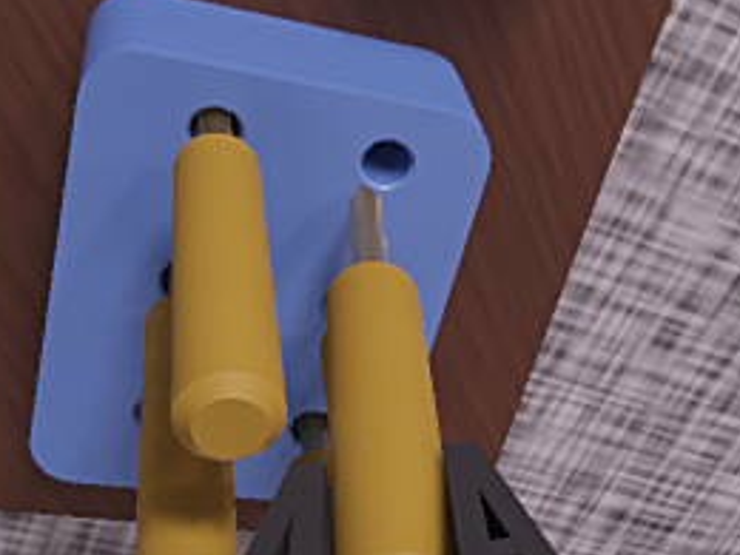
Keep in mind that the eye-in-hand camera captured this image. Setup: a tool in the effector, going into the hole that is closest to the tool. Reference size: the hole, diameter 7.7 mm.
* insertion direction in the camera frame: [-0.20, -0.56, 0.80]
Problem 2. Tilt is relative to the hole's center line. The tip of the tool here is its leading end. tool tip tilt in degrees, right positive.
4
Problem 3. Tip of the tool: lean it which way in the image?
Left
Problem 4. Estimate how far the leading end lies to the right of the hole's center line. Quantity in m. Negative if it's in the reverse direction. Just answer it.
-0.0044
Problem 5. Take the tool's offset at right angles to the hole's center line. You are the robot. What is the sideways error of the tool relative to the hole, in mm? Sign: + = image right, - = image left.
-4.4 mm
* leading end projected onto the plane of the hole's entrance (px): (360, 176)
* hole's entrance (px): (387, 164)
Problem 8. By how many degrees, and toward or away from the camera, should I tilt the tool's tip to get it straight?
5 degrees, toward the camera.
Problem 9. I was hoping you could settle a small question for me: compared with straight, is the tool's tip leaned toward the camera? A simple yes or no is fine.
No
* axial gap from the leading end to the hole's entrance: 0.0031 m
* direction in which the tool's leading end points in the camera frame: [-0.12, -0.50, 0.85]
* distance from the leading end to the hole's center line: 0.0045 m
